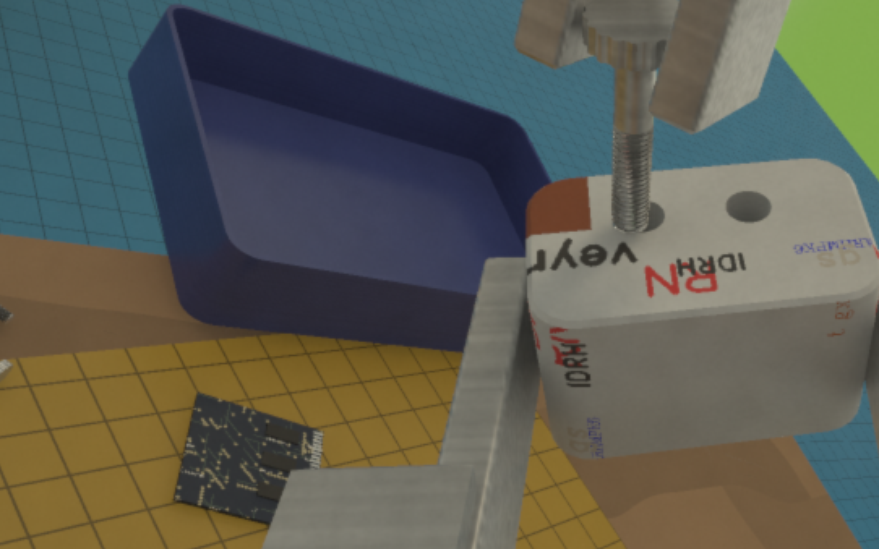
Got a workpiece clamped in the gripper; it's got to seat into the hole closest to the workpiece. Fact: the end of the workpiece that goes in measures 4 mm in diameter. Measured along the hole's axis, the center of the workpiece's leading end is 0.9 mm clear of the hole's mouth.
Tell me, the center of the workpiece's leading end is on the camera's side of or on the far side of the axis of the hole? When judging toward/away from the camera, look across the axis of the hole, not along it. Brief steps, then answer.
Leading end at [629, 222], hole at [641, 216]
Gap along the axis ≈ 0.9 mm
Pushed straight in, it lands at [630, 228]
Its miss has a component of 11.6 px towards the camera
Scale that way ≈ 6.49 px/mm
Offset = 11.6 / 6.49 = 1.8 mm
Final answer: camera's side
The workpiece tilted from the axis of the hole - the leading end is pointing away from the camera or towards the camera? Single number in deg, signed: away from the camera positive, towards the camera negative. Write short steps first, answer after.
Leading end at [629, 222]
20 mm back along its center line: [635, 65]
If it were straight, that would be at [619, 66]
The difference has a component of 0.3 px away from the camera
At about 6.36 px/mm, that's 0.3 / 6.36 = 0.0 mm
Its tail end leans asin(0.0 / 20) = 0° that way
Final answer: 0
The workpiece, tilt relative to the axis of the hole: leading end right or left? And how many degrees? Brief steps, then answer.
Leading end at [629, 222]
20 mm back along its center line: [635, 65]
If it were straight, that would be at [619, 66]
The difference has a component of 15.9 px right
At about 10.91 px/mm, that's 15.9 / 10.91 = 1.5 mm
Its tail end leans asin(1.5 / 20) = 4° that way, so its leading end points left
Final answer: 4° left
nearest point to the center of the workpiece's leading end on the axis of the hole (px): [641, 209]
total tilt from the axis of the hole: 4°
